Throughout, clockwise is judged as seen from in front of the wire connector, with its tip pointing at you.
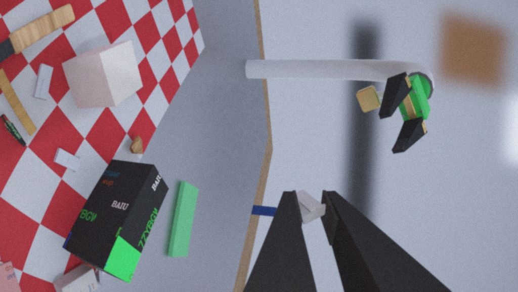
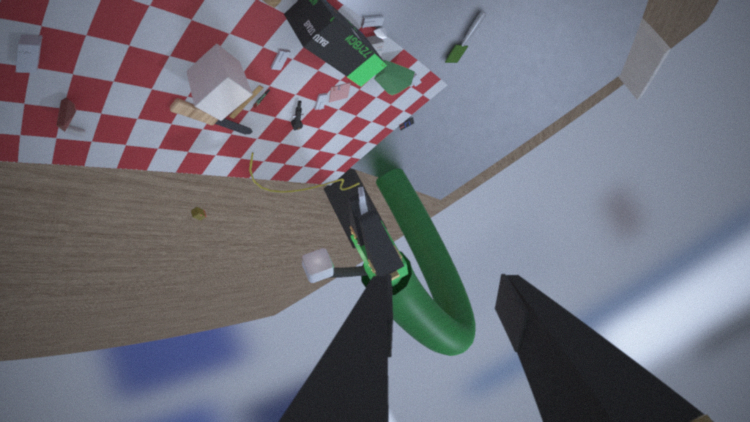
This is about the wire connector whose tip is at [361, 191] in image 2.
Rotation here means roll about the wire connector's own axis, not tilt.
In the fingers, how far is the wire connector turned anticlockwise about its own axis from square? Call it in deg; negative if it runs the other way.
-21

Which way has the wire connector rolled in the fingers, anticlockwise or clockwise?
Clockwise
